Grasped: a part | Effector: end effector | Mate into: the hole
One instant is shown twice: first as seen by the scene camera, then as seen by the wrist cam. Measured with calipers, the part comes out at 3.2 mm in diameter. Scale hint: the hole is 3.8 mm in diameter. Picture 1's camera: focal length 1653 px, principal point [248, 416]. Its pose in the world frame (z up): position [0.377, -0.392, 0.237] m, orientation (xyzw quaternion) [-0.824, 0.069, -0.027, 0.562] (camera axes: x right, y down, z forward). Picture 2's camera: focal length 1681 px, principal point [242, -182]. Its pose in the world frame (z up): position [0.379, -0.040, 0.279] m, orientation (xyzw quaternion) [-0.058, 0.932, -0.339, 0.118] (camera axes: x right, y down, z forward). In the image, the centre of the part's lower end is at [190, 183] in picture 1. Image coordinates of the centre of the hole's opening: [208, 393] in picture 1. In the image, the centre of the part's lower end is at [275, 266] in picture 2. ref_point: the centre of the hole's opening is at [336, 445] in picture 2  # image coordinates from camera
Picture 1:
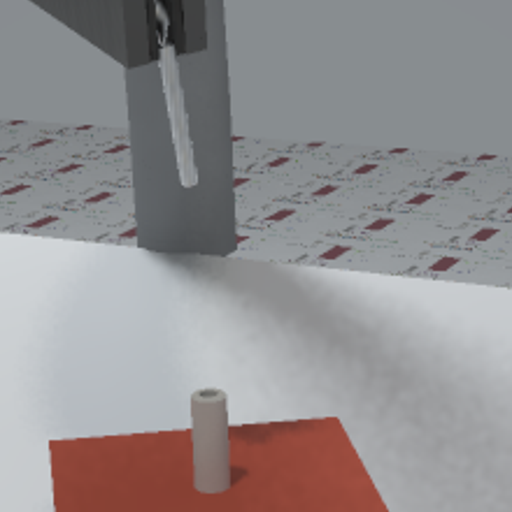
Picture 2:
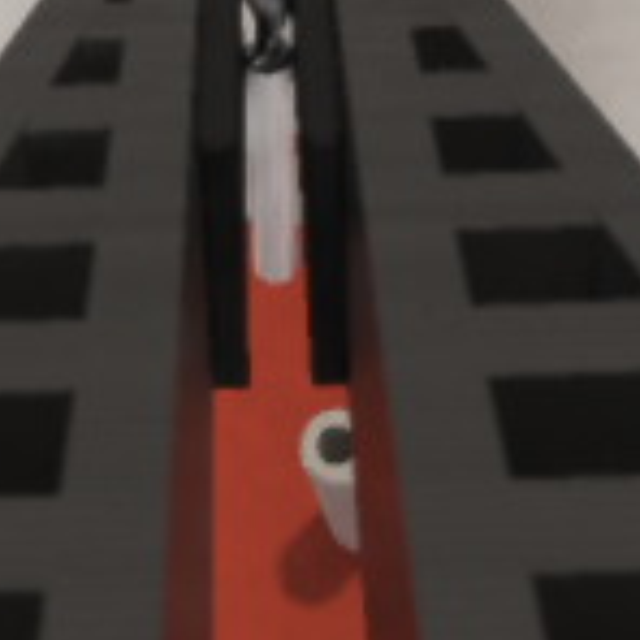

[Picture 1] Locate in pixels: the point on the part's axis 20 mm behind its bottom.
[171, 79]
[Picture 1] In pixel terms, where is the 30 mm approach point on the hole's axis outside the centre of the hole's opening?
[201, 244]
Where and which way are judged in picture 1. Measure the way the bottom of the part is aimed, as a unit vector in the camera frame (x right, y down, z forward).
[0.15, 0.88, 0.46]
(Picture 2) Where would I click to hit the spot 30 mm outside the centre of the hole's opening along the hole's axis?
[284, 307]
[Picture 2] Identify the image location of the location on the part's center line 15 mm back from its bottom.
[271, 153]
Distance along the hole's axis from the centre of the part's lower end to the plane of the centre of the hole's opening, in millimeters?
41.3 mm
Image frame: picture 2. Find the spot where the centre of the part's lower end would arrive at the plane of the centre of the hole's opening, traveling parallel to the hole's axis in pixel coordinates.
[349, 466]
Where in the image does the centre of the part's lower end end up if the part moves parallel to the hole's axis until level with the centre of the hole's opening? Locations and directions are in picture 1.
[199, 391]
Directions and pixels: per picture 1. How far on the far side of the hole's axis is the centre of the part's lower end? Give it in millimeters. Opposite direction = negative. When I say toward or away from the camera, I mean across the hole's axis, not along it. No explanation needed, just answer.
1.6
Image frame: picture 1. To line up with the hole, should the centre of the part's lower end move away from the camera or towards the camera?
Towards
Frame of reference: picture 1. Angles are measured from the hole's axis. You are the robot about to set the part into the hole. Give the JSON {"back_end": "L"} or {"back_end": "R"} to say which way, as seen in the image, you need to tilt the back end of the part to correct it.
{"back_end": "R"}
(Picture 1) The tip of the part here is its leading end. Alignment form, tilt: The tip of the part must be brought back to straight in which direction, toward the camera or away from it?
The tip must be brought back 5.6° toward the camera.
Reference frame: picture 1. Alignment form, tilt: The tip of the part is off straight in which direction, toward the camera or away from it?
The tip is off straight by 5.6° away from the camera.
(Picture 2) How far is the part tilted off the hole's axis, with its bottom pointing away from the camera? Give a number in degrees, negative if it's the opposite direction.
-0.5
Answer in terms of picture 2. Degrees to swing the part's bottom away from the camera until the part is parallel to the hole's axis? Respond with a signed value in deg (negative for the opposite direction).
0.5
